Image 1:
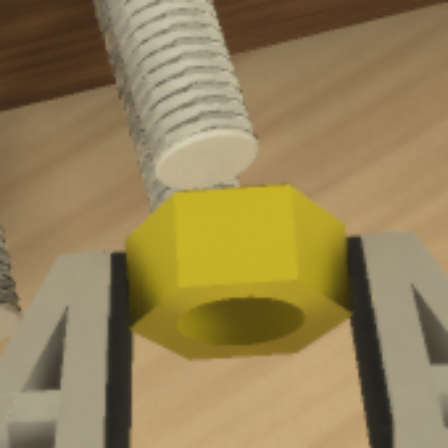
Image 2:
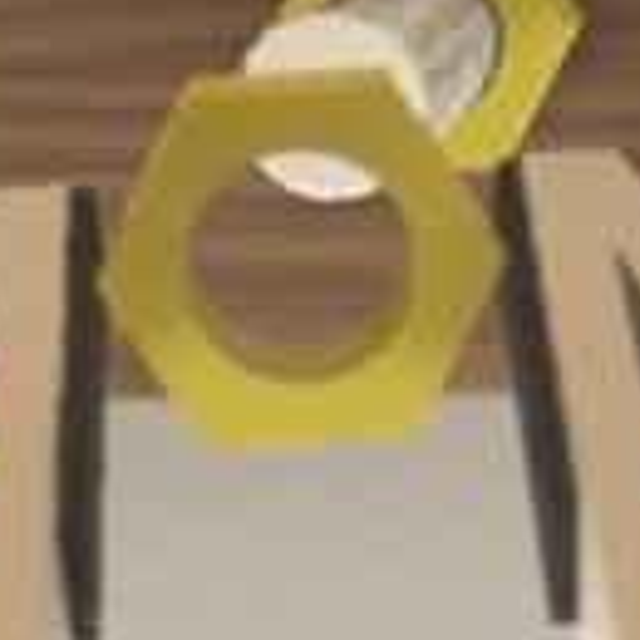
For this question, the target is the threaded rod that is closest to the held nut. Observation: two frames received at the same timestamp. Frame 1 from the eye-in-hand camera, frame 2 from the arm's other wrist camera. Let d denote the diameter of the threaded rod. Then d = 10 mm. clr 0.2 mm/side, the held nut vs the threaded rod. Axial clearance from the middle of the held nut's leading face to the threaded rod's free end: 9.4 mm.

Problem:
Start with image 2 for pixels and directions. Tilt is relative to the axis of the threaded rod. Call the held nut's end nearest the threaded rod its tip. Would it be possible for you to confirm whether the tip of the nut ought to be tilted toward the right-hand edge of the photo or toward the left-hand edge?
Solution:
It ought to be tilted toward the right-hand edge.
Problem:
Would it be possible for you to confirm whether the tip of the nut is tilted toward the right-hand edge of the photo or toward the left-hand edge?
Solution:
It is tilted toward the left-hand edge.
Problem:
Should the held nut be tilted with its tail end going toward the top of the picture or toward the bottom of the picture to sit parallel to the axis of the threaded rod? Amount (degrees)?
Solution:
Down, 1°
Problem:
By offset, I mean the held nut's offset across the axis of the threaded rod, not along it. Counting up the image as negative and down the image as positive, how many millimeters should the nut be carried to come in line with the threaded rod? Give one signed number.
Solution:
-5.1 mm
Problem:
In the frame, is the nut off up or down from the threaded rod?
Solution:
down
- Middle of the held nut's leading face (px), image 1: [234, 228]
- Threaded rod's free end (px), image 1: [207, 163]
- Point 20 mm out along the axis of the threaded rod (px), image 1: [268, 364]
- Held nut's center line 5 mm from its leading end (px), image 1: [238, 283]
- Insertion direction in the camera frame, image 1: [-0.26, -0.87, 0.43]
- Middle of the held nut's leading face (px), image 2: [298, 237]
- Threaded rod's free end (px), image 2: [329, 104]
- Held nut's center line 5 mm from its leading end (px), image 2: [299, 256]
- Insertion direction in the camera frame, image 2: [0.21, -0.16, 0.97]
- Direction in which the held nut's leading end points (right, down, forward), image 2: [0.01, -0.14, 0.99]
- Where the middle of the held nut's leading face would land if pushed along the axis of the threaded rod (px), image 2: [333, 204]
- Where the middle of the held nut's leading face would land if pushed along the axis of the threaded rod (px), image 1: [206, 134]
